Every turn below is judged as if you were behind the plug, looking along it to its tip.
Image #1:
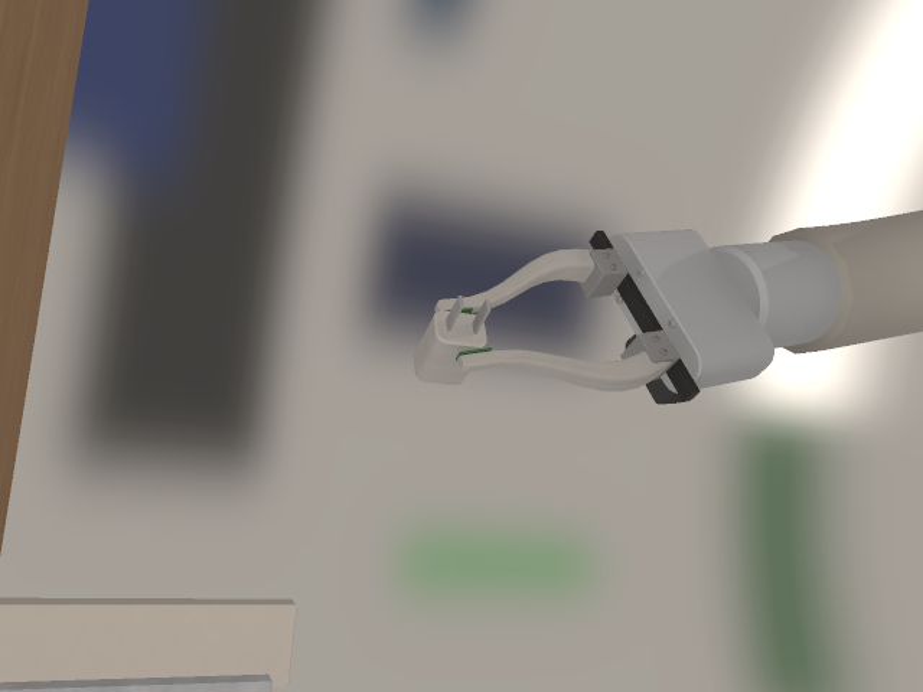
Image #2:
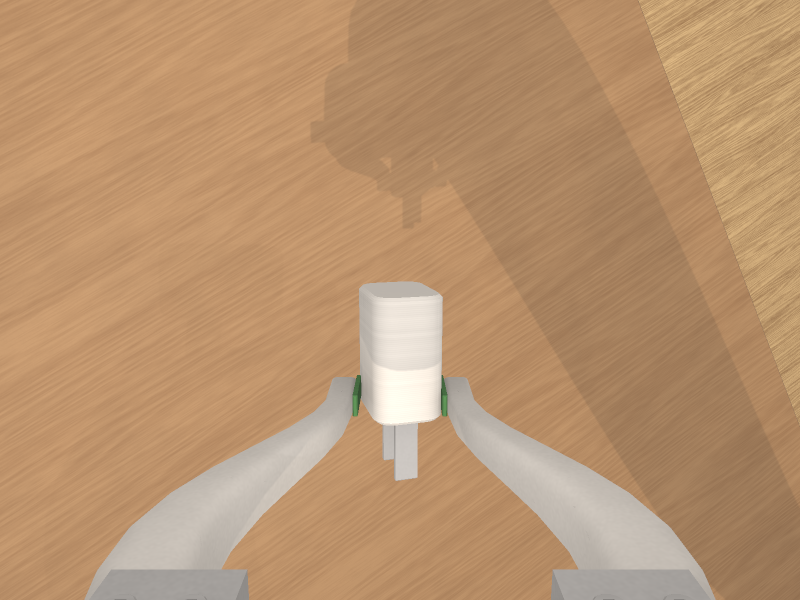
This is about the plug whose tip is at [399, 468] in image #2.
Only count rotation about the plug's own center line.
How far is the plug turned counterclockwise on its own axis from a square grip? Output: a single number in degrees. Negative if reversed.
15.9
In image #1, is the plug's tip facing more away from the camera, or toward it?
Toward
